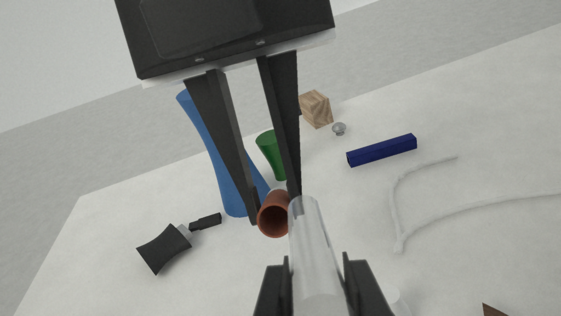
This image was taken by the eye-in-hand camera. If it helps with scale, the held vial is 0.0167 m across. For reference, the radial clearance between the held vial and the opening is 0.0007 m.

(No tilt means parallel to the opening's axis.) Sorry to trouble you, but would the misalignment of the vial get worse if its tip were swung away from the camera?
No
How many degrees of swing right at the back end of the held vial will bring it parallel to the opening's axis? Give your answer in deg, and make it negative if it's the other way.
-3.9
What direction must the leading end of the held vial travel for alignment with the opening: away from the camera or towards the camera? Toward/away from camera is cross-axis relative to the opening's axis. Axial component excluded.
Away
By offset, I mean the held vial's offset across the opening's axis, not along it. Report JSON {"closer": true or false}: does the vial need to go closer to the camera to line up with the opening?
{"closer": false}
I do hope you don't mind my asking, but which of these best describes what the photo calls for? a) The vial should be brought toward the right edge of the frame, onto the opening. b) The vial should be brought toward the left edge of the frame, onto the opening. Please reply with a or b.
b
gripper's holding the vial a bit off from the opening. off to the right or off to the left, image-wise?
to the right
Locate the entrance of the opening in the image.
[274, 220]
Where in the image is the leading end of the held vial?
[304, 210]
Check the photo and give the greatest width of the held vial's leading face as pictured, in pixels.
29 px
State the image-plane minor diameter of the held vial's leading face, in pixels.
28 px
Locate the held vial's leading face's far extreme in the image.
[301, 223]
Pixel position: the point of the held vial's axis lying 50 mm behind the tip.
[312, 258]
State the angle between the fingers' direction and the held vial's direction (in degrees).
4.0°
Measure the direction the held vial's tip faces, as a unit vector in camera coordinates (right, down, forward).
[0.01, -0.19, 0.98]
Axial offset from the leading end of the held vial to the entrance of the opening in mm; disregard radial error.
19.7 mm
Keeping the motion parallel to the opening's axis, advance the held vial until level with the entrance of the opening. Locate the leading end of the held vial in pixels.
[303, 200]
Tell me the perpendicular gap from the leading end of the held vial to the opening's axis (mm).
20.7 mm
